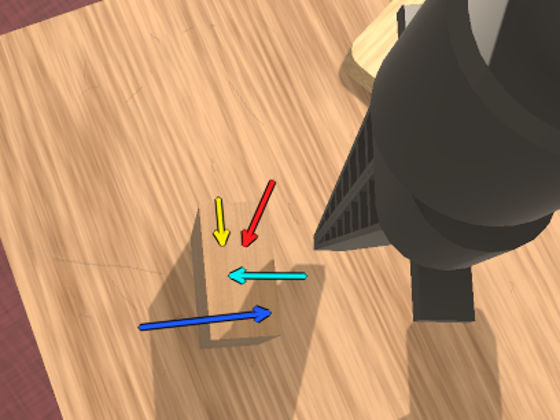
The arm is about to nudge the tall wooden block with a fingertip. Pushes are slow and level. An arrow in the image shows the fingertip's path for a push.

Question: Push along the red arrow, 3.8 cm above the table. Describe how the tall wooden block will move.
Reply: It slides along with almost no turn.
